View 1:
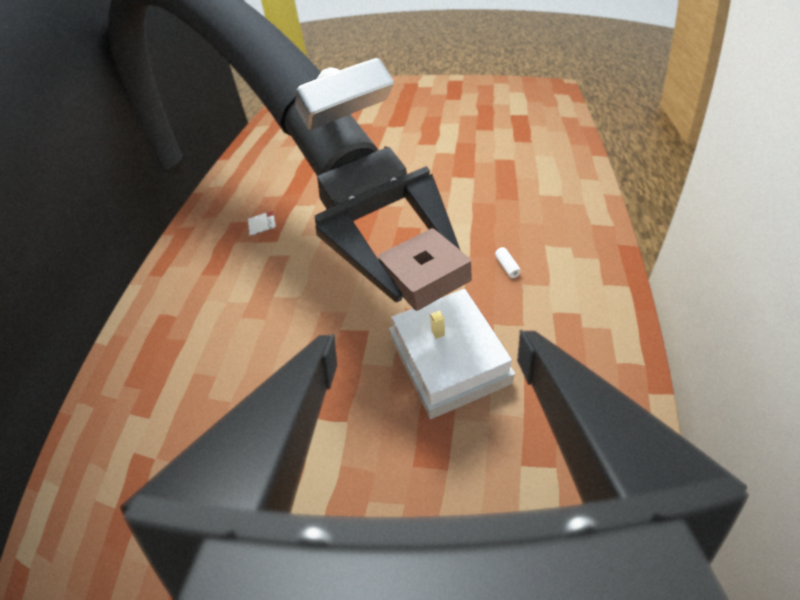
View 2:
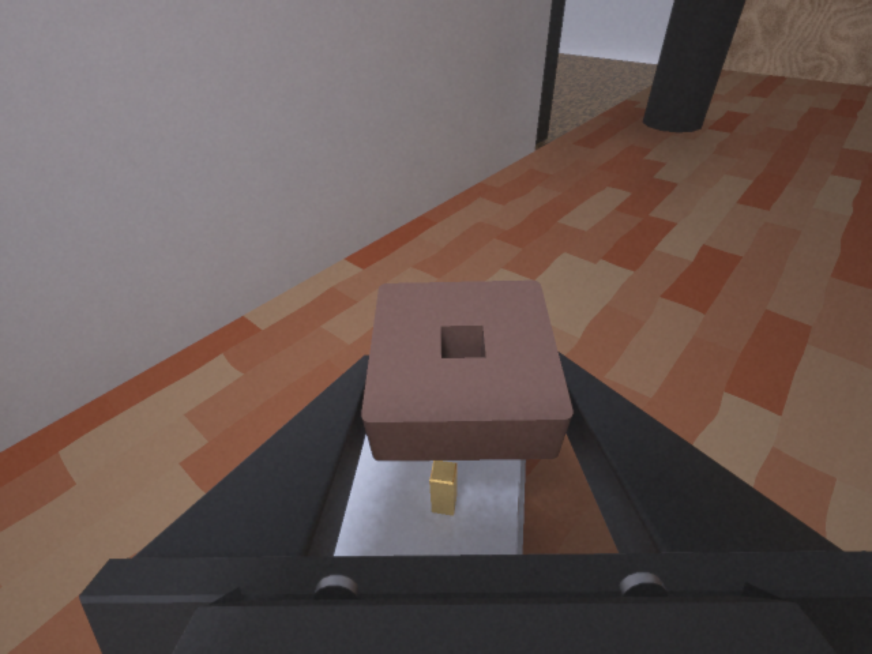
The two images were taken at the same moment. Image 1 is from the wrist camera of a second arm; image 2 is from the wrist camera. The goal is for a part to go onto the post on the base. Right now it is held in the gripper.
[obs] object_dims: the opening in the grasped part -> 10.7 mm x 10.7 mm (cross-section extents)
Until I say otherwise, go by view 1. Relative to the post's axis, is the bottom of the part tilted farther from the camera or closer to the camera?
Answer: closer
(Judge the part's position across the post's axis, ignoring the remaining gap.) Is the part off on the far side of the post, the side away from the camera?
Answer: No
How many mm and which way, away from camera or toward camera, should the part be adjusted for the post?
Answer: 2.4 mm away from the camera.
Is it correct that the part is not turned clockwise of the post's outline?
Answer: Yes
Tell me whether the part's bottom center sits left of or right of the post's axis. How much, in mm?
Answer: 5.4 mm left
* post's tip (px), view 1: (437, 315)
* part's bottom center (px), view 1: (426, 277)
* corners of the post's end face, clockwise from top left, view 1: (430, 314), (439, 310), (443, 317), (434, 320)
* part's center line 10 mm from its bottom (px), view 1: (424, 266)
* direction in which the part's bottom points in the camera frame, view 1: [0.14, 0.69, 0.71]
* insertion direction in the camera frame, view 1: [0.10, 0.64, 0.76]
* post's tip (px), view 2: (443, 471)
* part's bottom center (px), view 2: (461, 384)
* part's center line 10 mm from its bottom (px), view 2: (462, 360)
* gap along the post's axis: 45.7 mm
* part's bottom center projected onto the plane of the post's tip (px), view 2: (460, 472)
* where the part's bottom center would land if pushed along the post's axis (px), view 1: (430, 318)
